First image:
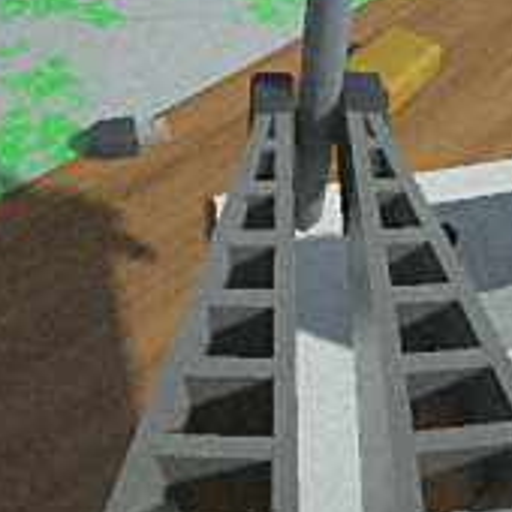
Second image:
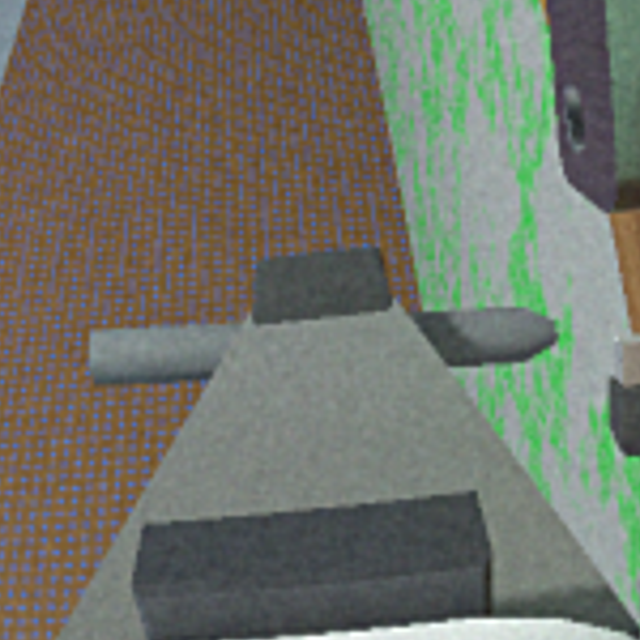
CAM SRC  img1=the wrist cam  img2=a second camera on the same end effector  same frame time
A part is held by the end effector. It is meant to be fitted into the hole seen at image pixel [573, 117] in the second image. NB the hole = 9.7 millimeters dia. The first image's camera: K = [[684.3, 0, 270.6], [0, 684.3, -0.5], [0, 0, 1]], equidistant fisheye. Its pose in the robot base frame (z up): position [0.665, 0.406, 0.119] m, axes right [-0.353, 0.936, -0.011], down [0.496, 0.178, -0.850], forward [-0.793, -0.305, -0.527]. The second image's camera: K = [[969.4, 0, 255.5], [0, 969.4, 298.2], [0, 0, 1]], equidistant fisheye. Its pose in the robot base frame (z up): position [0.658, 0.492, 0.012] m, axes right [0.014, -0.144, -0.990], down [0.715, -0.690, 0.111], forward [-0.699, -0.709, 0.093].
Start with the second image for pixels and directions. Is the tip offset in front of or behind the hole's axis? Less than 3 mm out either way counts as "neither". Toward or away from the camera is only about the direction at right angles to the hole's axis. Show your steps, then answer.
The second image: tip at (555, 332), hole at (573, 117)
The first image: tip at (302, 226), hole at (439, 235)
Let g be the gap along the axis, d the offset away from the second image's camera, and s the offset downward in the second image
s ≈ 32.9 mm
In the second image it looks 6.1 mm out along the axis: 0.97 g + 0.25 d - 0.03 s = 6.1
In the first image it looks -35.0 mm across the axis (right is positive): -0.69 d - 0.72 s = -35.0
Solving: g = 3.1 mm, d = 16.4 mm
Answer: behind
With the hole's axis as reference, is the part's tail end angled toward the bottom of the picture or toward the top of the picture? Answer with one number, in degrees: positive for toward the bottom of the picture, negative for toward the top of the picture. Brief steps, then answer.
Tip at (555, 332)
50 mm back along its center line: (251, 350)
If it were straight, that would be at (253, 366)
The difference has a component of 16.6 px toward the top of the picture
At about 6.1 px/mm, that's 16.6 / 6.1 = 2.7 mm
Its tail end leans asin(2.7 / 50) = 3° that way, so its tip points toward the bottom of the picture
Answer: -3
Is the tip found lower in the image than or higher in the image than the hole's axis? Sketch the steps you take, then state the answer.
Tip at (555, 332), hole at (573, 117)
Gap along the axis ≈ 3.1 mm
Pushed straight in, it lands at (573, 330)
Its miss has a component of 211.7 px toward the bottom of the picture
Scale that way ≈ 6.44 px/mm
Offset = 211.7 / 6.44 = 32.9 mm
Answer: lower
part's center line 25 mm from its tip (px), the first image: (310, 160)
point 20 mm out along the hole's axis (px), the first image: (452, 185)
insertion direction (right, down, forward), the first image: [0.01, 0.85, 0.53]
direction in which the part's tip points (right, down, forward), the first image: [-0.05, 0.85, 0.53]
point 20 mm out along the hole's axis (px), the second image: (442, 130)
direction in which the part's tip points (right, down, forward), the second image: [1.00, -0.06, -0.07]
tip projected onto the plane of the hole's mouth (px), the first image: (302, 234)
